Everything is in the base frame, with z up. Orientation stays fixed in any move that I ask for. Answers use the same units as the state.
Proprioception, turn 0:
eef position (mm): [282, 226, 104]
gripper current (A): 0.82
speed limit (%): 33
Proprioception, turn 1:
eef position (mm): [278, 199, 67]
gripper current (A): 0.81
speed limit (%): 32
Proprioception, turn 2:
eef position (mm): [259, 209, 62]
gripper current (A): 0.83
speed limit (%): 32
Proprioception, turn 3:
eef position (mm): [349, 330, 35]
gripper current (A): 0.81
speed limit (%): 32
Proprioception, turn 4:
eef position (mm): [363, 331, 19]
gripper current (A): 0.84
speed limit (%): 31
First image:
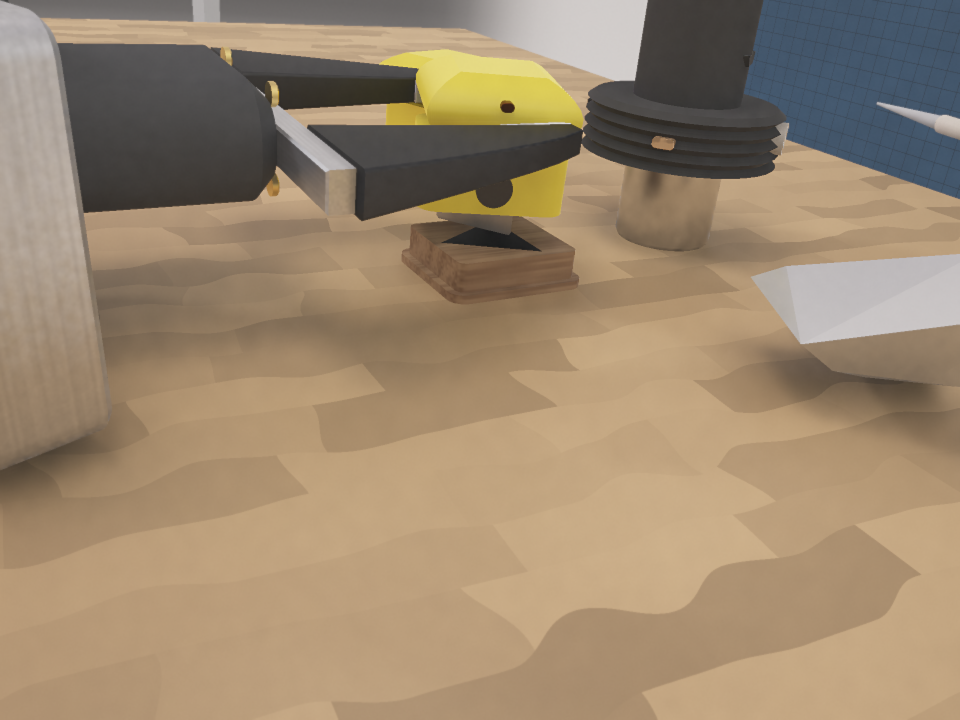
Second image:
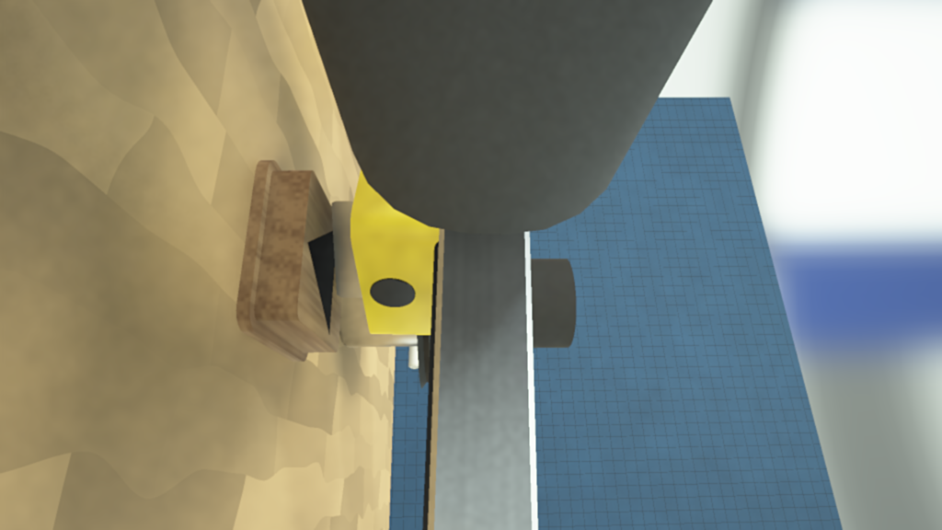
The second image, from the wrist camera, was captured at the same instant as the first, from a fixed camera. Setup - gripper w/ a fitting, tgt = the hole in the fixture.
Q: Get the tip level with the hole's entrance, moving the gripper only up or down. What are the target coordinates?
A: [363, 331, 16]

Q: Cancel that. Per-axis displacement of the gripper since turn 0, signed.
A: [81, 105, -85]
